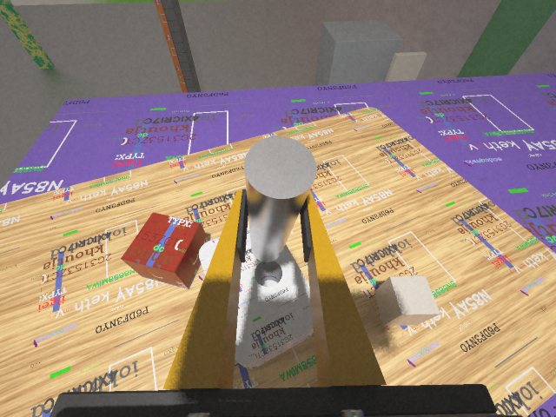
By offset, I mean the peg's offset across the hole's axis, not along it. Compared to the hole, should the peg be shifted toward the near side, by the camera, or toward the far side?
Toward the near side, 5.1 mm.

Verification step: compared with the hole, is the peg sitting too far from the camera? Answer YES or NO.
YES

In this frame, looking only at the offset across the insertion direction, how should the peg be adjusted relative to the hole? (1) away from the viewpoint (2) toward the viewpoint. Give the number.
2

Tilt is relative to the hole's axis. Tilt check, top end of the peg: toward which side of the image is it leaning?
Right

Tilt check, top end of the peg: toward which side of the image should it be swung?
Left

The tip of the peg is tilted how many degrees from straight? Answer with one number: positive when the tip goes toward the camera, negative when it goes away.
-15°

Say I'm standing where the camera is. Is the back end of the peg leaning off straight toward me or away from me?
Toward
